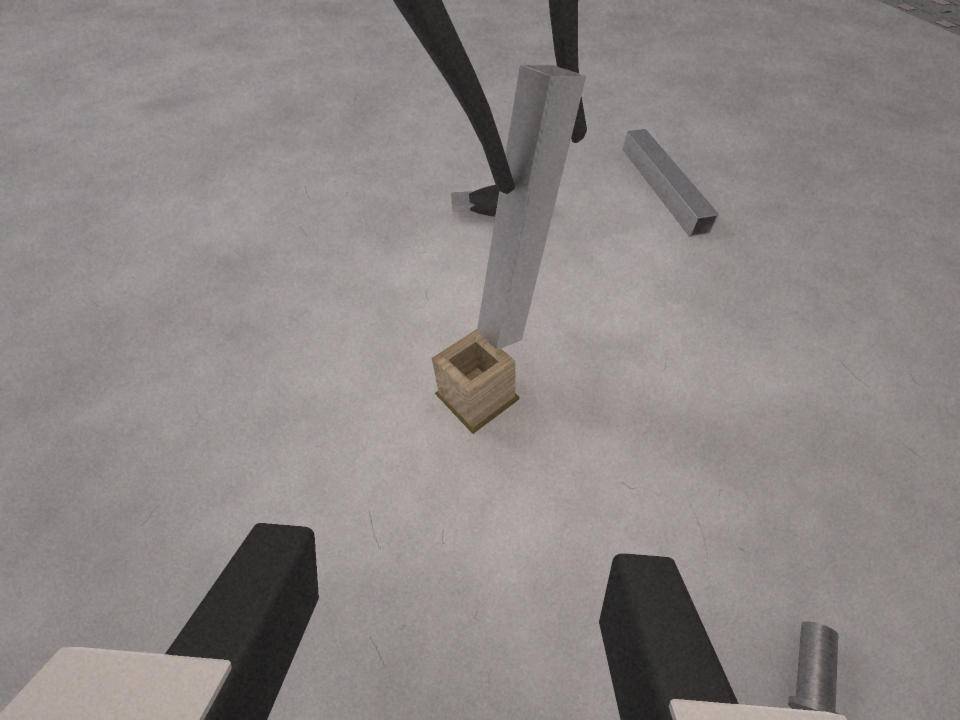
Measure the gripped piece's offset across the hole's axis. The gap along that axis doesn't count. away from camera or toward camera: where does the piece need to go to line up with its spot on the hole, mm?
toward camera, 9 mm

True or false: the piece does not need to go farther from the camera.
True

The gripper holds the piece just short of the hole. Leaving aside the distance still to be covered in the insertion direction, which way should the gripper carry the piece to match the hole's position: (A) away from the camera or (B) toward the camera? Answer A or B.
B

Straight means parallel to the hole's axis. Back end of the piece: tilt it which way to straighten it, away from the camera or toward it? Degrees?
Toward the camera, 9°

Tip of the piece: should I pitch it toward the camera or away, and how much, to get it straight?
Away, 9°

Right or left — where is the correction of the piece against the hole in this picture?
Left

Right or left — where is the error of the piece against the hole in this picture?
Right

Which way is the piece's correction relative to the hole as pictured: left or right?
Left

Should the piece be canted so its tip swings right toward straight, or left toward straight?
Right

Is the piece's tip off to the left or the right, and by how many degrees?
The left, 11°
